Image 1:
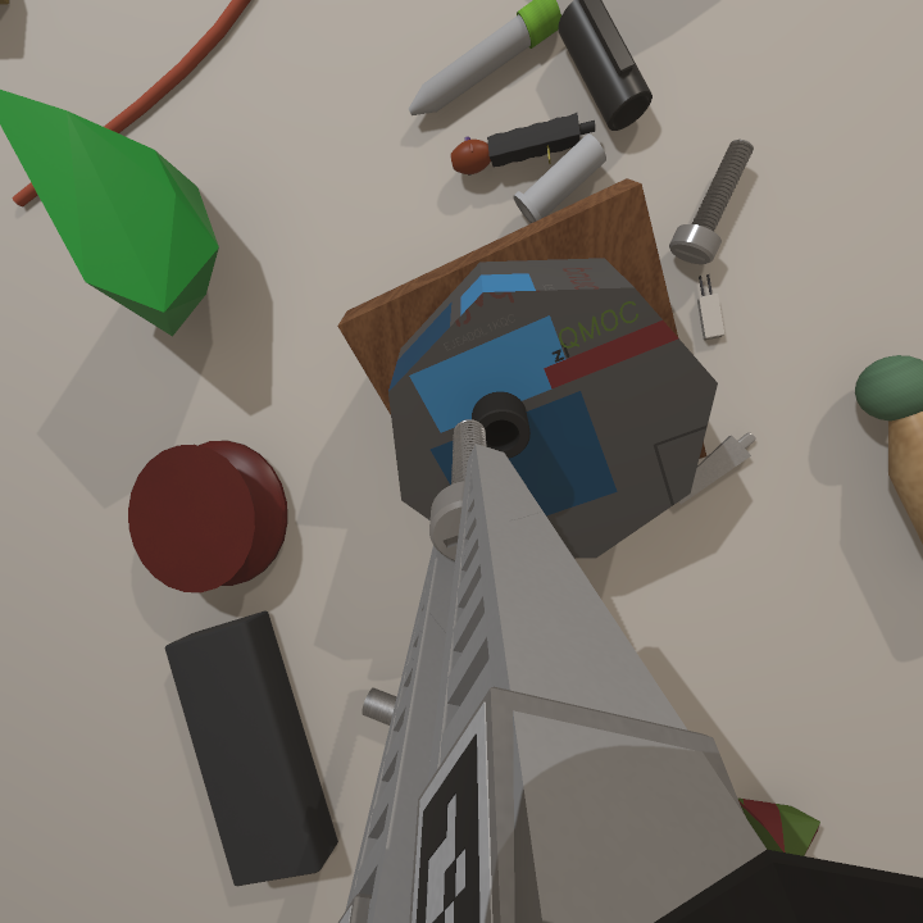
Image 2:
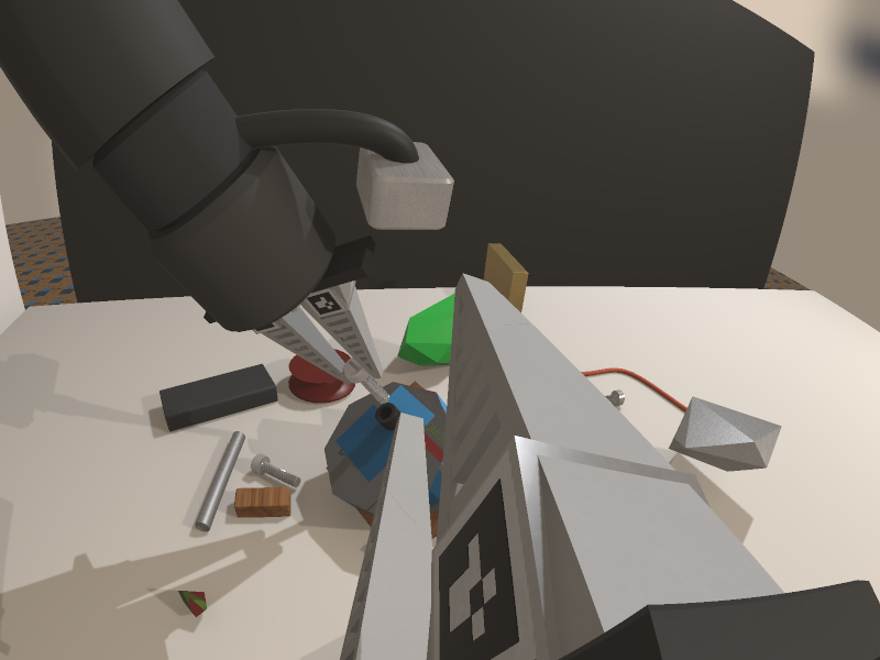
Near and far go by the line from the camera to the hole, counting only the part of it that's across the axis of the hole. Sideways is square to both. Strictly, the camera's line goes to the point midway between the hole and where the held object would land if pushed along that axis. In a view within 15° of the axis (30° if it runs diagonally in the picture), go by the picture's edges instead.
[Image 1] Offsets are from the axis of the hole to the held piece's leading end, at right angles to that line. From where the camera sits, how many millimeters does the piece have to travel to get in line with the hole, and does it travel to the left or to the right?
7.8 mm, to the right

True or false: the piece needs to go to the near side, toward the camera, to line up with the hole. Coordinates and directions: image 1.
False
